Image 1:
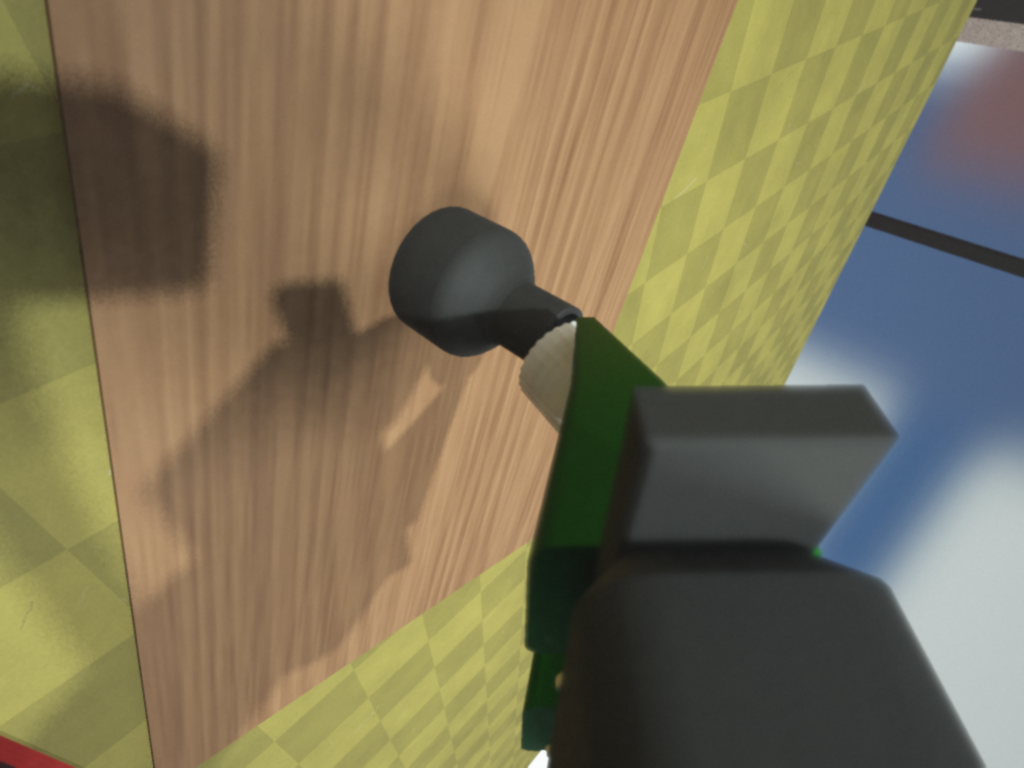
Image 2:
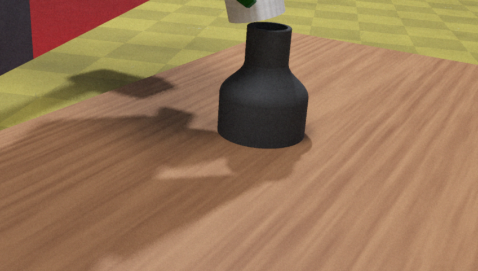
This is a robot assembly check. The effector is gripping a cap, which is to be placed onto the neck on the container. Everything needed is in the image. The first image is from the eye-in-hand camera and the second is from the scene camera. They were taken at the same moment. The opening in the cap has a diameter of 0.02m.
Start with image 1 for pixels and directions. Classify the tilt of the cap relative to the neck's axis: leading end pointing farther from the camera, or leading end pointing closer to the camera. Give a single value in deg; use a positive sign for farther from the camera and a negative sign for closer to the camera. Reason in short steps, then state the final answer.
Leading end at x=558, y=361
10 mm back along its center line: x=581, y=385
If it were straight, that would be at x=589, y=380
The difference has a component of 2.4 px closer to the camera
At about 1.62 px/mm, that's 2.4 / 1.62 = 1.5 mm
Its tail end leans asin(1.5 / 10) = 9° that way, so its leading end points farther from the camera
Answer: 9
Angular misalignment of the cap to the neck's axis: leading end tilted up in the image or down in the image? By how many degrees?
up, 11 deg
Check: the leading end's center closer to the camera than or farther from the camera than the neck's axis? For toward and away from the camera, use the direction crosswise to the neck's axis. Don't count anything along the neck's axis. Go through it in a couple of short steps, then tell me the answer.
Image 1: leading end at x=558, y=361, neck at x=561, y=341
Image 2: leading end at x=256, y=15, neck at x=269, y=26
Let g be the gap along the axis, d the offset away from image 1's camera, and s the offset downward in image 1
s ≈ 4.9 mm
In image 1 it looks 2.1 mm out along the axis: 0.88 g + 0.47 d - 0.01 s = 2.1
In image 2 it looks 3.9 mm out along the axis: 0.98 g - 0.16 d - 0.12 s = 3.9
Solving: g = 4.1 mm, d = -3.1 mm
Answer: closer
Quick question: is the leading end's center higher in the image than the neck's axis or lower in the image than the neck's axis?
lower
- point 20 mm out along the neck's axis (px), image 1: x=623, y=377
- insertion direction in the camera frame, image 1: [-0.72, -0.49, 0.50]
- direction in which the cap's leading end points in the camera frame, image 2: [0.19, 0.91, 0.36]
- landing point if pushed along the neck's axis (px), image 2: x=256, y=25
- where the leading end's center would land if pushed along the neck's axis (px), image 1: x=546, y=354
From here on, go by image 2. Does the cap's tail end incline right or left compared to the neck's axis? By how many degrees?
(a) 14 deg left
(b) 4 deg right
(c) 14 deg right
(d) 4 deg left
a
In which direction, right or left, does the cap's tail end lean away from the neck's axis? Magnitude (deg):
left, 14 deg
